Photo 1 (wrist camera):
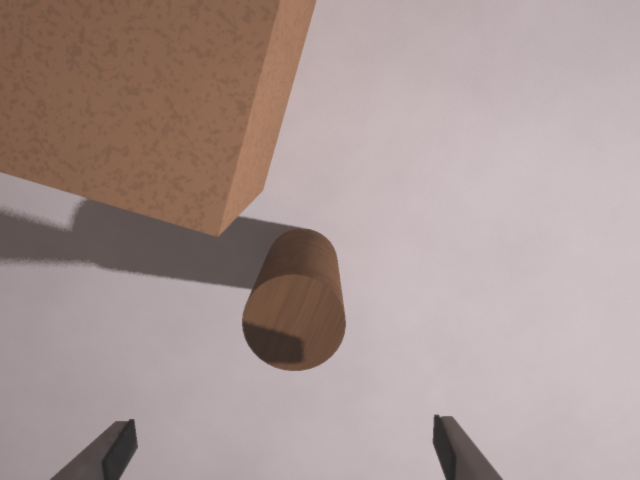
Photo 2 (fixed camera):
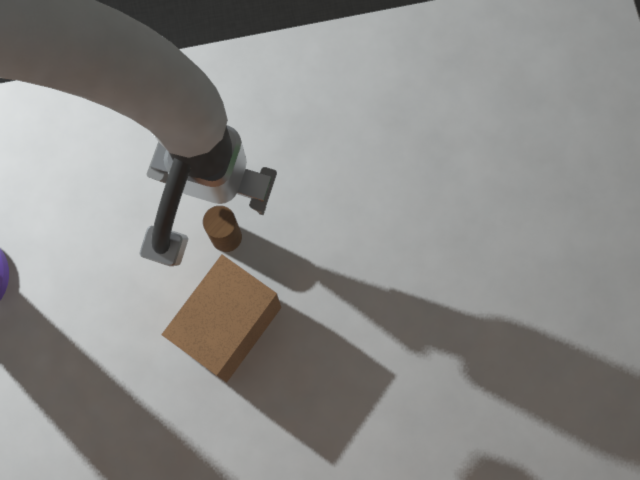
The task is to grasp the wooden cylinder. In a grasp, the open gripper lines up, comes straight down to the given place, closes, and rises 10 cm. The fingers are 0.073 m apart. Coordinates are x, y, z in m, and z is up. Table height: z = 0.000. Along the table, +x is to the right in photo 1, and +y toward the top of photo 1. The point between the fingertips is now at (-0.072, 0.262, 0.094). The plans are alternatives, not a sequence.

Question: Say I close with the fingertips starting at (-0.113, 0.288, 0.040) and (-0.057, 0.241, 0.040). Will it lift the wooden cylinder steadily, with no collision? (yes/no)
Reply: no

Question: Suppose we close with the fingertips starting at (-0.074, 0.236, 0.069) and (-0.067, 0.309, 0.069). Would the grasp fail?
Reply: Yes.

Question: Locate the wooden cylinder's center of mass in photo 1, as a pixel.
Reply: (298, 287)

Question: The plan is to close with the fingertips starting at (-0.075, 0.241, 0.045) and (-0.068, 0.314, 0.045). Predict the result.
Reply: It's held firmly, and lifts cleanly.

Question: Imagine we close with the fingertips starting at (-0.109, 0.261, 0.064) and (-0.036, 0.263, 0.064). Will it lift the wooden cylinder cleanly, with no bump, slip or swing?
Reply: No

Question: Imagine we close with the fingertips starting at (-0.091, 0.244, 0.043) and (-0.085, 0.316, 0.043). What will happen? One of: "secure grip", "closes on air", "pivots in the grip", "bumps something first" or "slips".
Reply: bumps something first

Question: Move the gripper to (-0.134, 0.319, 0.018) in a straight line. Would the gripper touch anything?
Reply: Yes.

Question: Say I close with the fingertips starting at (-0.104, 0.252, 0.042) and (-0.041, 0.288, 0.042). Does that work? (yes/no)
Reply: yes

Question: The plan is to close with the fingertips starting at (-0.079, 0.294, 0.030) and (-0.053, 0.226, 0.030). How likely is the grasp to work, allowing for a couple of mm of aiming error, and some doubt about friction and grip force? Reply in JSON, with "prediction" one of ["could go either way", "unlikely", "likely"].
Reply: {"prediction": "likely"}

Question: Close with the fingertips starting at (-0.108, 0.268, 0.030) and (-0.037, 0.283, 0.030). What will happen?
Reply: It's held firmly, and lifts cleanly.

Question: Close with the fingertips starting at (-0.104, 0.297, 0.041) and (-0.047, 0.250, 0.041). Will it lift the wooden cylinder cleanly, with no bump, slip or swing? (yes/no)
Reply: yes

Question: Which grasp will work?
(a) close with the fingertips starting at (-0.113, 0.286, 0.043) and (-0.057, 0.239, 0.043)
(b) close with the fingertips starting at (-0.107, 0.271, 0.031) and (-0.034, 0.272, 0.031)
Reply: (b)
